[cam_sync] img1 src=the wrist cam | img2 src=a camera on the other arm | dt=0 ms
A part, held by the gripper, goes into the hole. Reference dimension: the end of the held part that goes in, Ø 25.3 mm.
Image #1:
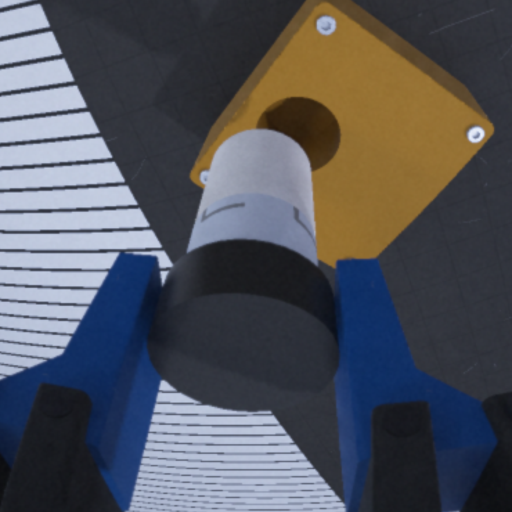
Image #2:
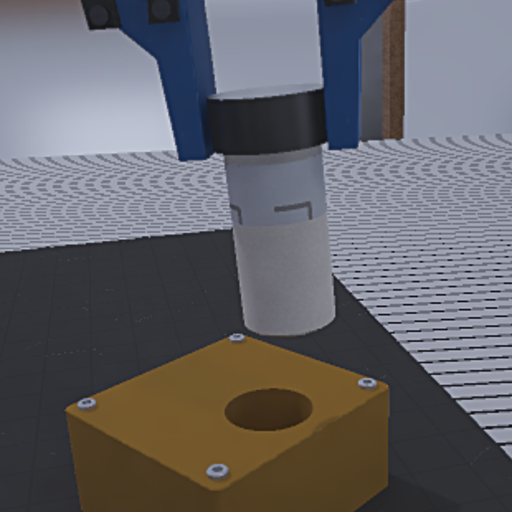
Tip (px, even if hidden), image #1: x=261, y=171
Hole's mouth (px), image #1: x=297, y=136
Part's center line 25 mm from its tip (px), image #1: x=255, y=229
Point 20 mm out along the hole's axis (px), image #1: x=294, y=167
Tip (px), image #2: x=290, y=320
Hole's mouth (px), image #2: x=269, y=408
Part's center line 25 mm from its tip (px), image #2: x=281, y=233
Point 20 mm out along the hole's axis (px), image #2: x=265, y=346
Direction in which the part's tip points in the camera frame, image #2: [0.09, 0.94, 0.34]
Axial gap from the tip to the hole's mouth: 30 mm
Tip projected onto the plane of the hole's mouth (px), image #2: x=294, y=415
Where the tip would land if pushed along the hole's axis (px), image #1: x=271, y=124

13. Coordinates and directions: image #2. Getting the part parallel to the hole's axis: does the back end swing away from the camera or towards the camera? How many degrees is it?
1° towards

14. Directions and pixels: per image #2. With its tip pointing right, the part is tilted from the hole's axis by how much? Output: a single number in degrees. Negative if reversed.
+3

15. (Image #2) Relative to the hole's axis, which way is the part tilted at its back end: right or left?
Left

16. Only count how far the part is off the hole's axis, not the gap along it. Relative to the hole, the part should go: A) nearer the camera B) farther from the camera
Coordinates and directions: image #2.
B

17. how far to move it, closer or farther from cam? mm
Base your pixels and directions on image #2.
farther, 5 mm
